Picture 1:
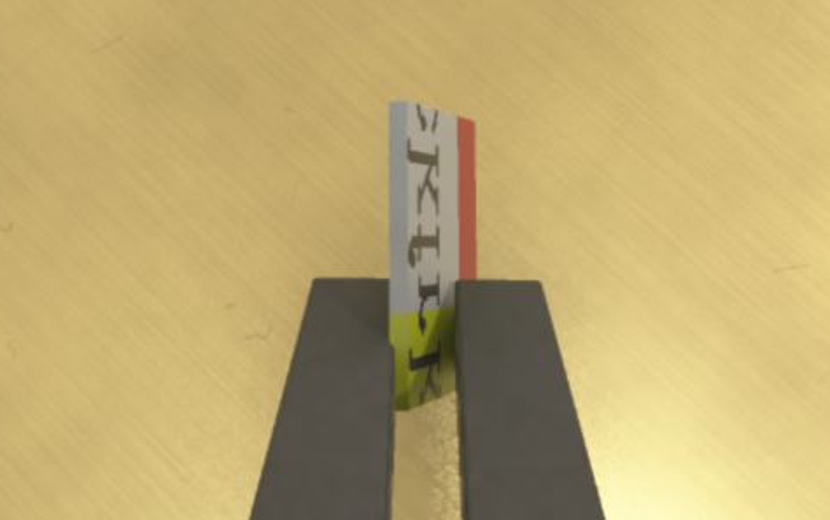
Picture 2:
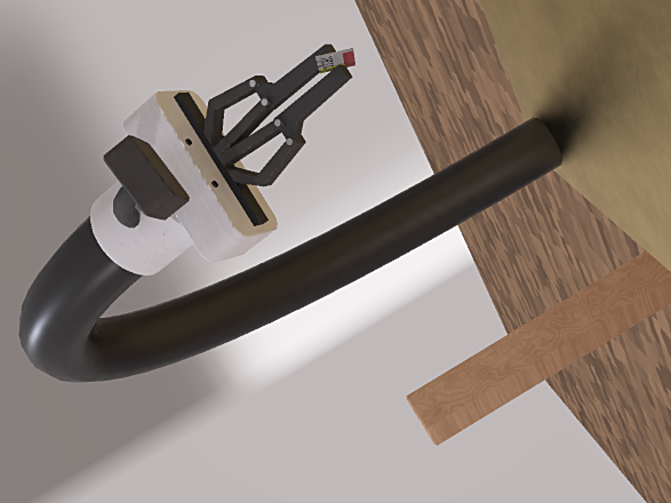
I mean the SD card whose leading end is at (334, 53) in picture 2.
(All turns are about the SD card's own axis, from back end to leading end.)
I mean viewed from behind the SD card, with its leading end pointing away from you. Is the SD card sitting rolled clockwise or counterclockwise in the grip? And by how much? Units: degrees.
counterclockwise, 20°

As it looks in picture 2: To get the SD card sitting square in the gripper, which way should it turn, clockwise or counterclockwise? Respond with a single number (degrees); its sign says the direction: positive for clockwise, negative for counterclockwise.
-20

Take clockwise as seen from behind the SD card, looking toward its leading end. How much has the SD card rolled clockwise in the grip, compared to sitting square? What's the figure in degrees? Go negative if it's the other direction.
-20
